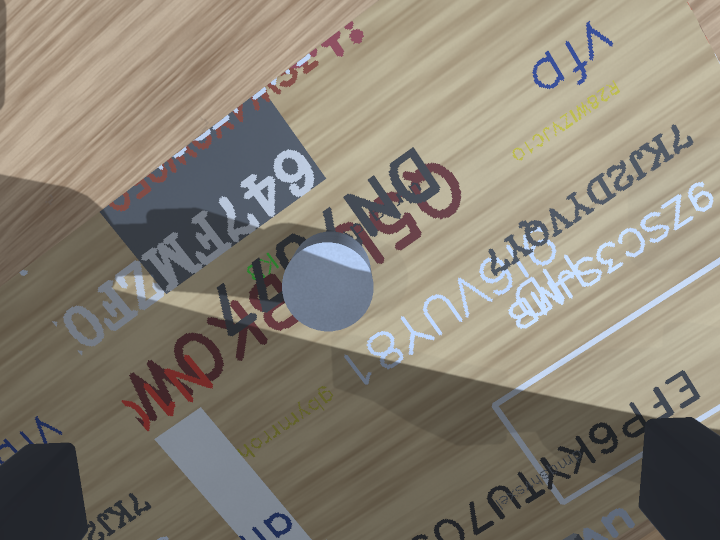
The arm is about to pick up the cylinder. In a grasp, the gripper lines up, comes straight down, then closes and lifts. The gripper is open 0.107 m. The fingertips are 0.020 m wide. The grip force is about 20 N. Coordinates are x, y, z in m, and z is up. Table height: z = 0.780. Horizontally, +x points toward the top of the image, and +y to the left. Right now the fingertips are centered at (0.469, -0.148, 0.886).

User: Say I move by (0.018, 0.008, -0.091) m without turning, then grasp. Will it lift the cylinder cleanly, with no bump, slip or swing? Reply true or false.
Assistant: true

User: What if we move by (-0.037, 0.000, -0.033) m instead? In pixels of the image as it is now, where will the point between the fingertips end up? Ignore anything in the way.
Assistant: (360, 530)

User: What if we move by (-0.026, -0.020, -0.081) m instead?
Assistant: (415, 408)

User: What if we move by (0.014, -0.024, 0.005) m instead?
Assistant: (500, 421)
